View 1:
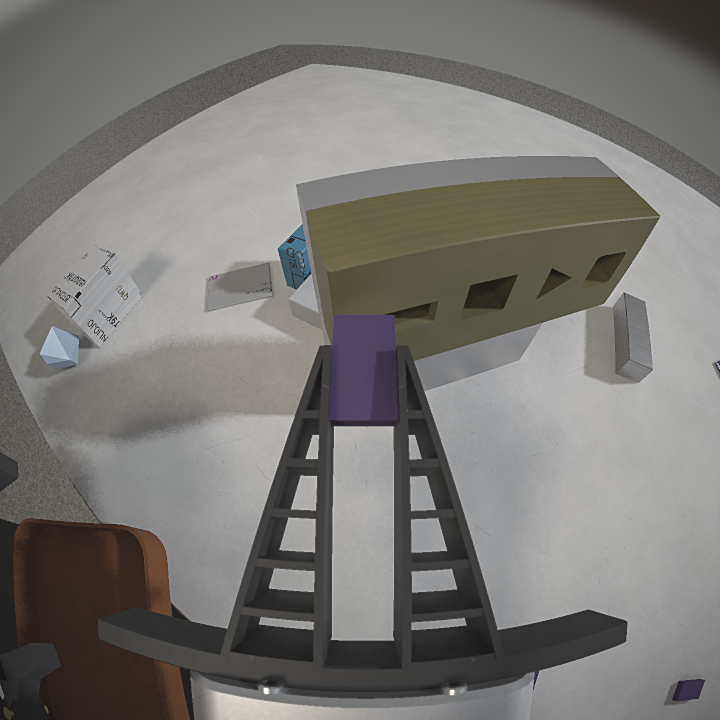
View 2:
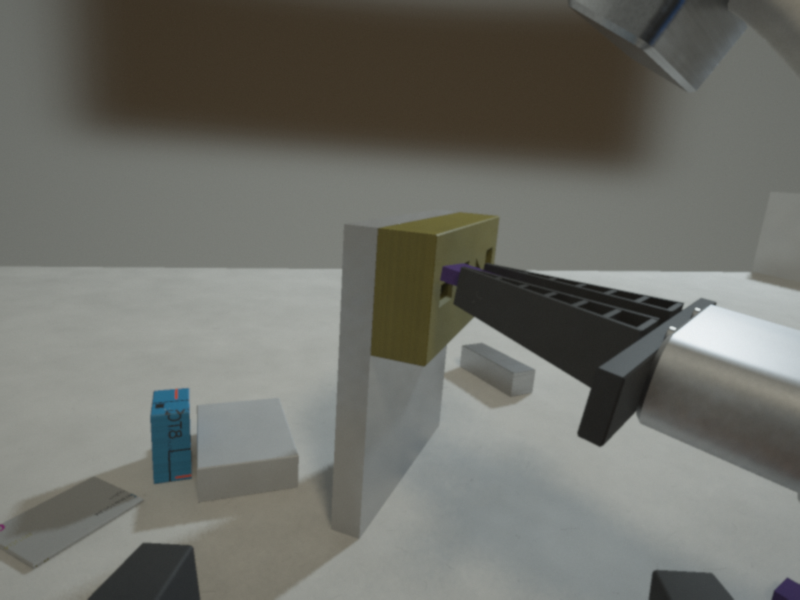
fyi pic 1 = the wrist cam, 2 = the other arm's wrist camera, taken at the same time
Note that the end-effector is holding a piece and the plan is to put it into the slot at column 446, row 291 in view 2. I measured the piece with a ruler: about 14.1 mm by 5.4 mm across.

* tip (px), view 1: (364, 320)
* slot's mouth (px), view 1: (406, 319)
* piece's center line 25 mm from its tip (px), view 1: (363, 423)
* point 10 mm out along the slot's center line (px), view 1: (420, 347)
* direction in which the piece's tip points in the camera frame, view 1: [0.01, -0.91, 0.41]
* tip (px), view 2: (451, 271)
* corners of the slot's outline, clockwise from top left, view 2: (441, 287), (452, 281), (450, 296), (440, 303)
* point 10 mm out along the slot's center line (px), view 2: (470, 295)
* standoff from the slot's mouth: 5 mm
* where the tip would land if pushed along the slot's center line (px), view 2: (438, 269)
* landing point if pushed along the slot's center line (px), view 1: (357, 305)
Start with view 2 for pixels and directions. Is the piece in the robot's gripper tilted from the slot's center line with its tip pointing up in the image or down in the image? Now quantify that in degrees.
up, 10°
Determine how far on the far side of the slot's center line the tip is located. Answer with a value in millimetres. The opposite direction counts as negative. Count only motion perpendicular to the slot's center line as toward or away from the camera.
-16
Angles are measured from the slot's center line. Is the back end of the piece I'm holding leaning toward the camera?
Yes.
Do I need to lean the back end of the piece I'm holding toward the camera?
No.
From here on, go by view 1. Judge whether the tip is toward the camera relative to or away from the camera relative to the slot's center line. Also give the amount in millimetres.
toward, 15 mm
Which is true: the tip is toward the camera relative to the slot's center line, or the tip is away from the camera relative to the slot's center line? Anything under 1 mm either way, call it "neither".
toward
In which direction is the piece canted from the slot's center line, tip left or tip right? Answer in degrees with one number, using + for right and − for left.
19
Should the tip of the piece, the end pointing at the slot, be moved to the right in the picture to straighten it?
No
